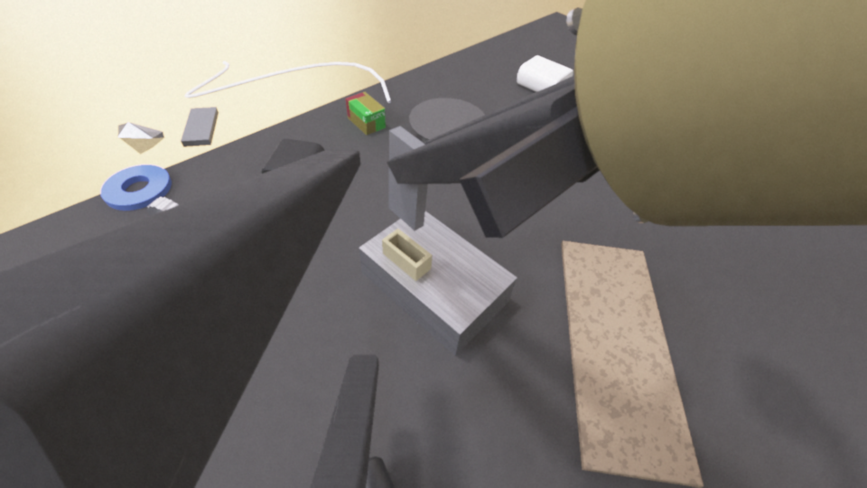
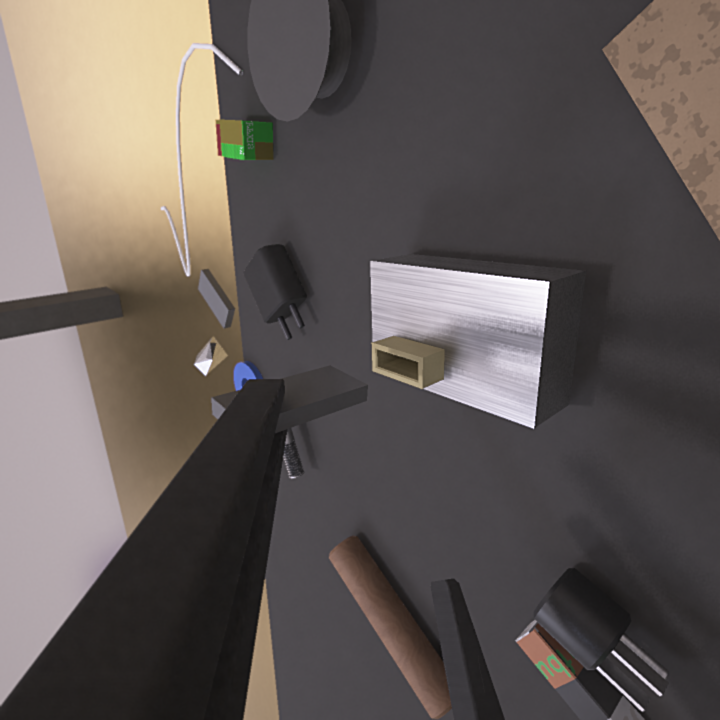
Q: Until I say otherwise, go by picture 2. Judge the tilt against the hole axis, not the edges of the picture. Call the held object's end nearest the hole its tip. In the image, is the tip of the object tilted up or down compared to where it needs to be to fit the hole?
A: down
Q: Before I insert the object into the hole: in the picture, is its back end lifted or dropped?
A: Lifted
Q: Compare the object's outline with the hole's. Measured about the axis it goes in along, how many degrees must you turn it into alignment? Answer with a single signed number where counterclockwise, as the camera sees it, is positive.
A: +5 degrees
